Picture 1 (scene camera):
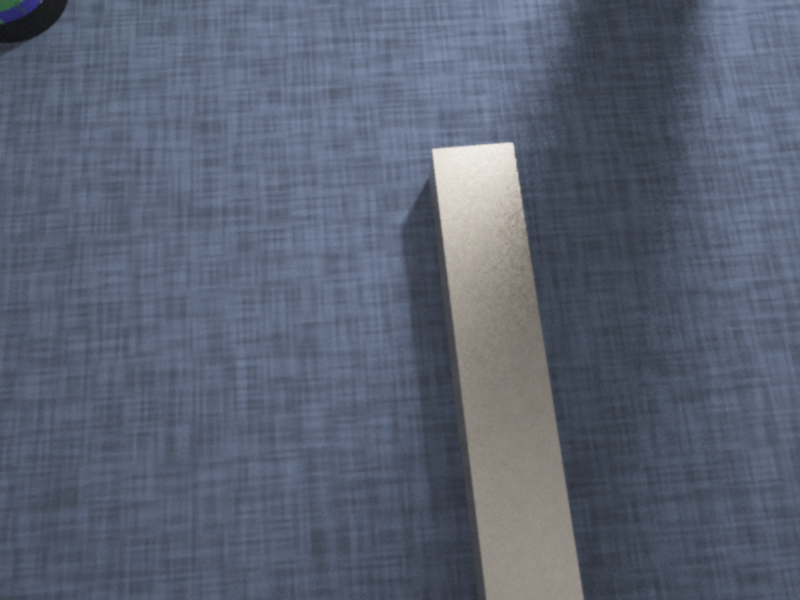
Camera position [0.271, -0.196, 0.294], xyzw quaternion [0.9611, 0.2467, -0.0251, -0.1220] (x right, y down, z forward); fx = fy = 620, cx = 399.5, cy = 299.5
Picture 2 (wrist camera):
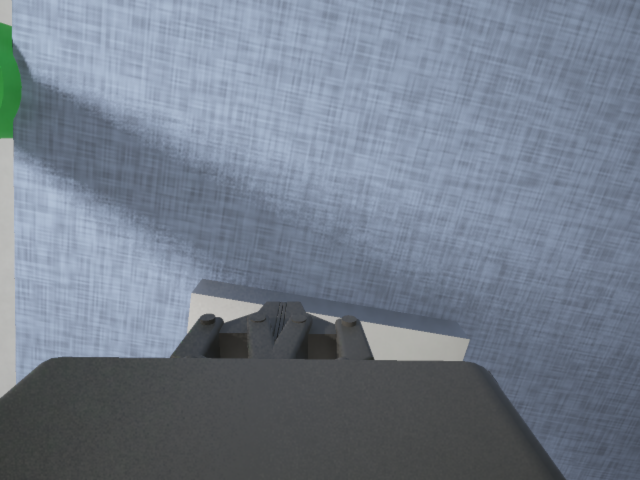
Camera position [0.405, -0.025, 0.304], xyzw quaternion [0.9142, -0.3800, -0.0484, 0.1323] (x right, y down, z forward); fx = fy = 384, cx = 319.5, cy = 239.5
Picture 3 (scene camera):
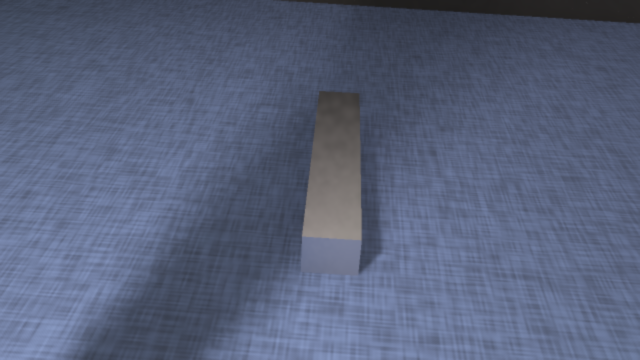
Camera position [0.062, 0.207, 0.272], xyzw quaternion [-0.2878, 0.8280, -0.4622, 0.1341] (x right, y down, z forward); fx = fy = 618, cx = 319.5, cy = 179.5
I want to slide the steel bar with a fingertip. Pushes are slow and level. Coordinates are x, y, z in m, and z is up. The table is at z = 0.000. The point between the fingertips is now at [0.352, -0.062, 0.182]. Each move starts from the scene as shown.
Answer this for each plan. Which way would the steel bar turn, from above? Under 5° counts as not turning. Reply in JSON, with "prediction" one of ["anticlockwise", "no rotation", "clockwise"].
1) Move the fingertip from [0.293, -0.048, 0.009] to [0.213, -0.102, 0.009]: {"prediction": "anticlockwise"}
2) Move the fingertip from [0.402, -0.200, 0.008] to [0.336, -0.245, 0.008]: {"prediction": "clockwise"}
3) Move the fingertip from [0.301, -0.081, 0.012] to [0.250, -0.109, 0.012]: {"prediction": "anticlockwise"}
